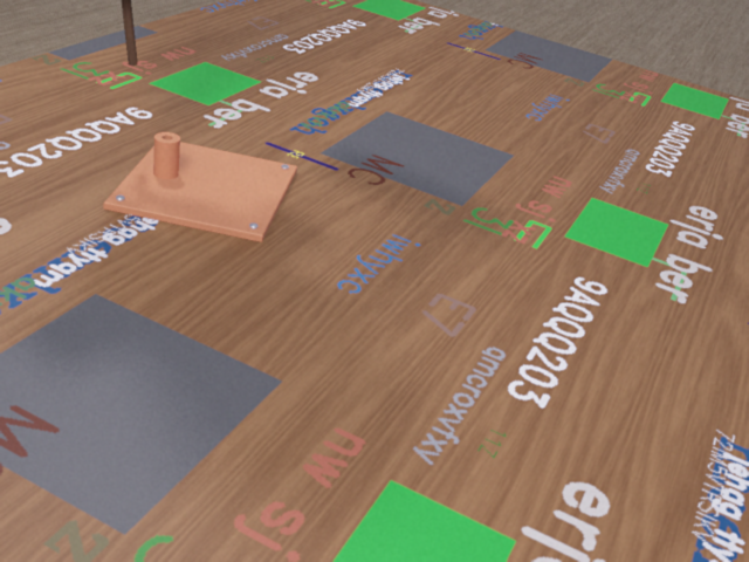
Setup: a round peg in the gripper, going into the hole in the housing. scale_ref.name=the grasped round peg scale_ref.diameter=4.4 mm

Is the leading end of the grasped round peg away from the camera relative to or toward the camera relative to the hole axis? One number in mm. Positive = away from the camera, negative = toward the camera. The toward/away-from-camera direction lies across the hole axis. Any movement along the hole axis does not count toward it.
19.8

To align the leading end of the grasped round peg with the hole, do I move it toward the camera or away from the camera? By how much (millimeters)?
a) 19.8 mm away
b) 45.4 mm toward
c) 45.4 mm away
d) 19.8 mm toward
d

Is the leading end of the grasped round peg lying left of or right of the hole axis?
left

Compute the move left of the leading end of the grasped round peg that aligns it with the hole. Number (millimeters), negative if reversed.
-16.4

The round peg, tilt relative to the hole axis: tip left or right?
right

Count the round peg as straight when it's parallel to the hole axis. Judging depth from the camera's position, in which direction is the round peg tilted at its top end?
Toward the camera's position

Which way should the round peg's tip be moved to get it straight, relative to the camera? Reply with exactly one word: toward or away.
toward
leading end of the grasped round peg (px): (133, 63)
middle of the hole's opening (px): (167, 137)
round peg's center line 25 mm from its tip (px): (127, 11)
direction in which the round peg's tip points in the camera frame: [-0.07, 0.79, 0.62]
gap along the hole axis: 27.1 mm
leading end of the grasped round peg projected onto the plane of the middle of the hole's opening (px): (132, 117)
